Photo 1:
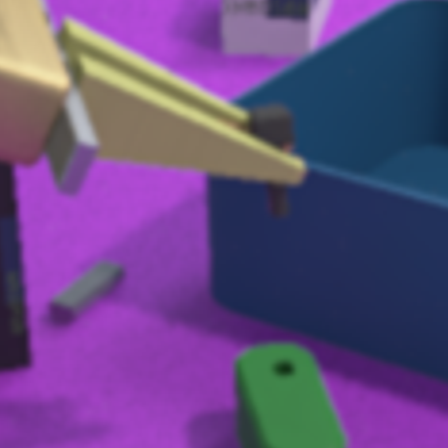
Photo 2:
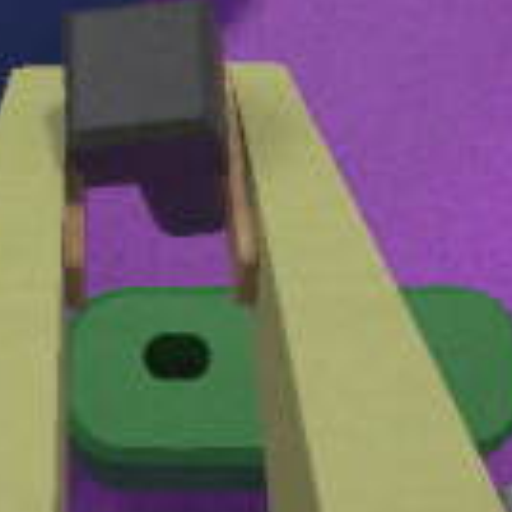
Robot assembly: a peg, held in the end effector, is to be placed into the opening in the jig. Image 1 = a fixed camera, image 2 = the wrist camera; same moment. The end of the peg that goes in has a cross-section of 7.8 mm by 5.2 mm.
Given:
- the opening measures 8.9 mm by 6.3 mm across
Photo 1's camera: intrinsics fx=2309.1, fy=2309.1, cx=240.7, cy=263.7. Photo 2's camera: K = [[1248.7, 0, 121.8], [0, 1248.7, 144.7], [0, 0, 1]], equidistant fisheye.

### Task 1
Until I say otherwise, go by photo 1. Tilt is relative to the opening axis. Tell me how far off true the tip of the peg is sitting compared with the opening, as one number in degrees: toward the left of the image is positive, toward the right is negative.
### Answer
-4.1°

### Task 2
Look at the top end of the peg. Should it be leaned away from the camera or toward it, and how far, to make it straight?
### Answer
Toward the camera, 9.3 degrees
